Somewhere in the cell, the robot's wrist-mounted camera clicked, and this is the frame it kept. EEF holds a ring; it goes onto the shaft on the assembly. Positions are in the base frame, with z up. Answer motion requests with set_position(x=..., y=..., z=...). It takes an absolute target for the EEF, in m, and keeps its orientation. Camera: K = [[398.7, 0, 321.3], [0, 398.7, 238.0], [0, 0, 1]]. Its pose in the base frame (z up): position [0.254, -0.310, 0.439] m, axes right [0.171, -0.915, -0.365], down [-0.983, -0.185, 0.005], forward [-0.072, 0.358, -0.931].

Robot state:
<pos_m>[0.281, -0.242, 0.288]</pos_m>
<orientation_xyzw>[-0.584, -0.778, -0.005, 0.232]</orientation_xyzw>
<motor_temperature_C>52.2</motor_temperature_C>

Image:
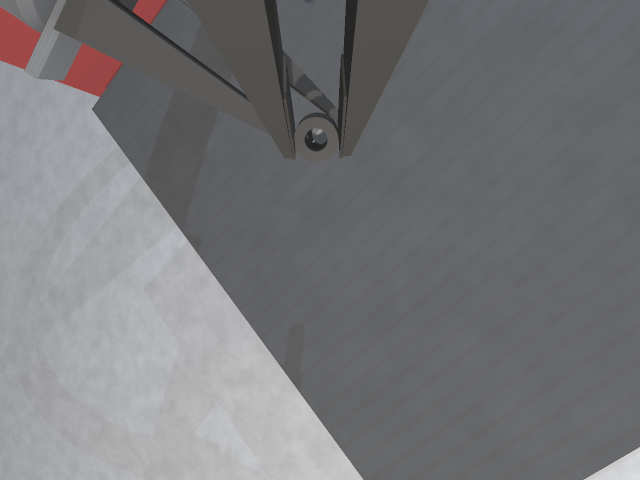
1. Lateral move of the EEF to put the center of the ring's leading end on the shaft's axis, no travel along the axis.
set_position(x=0.281, y=-0.244, z=0.287)
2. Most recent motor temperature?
52.2 C
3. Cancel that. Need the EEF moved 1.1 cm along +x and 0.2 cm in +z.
set_position(x=0.292, y=-0.242, z=0.290)
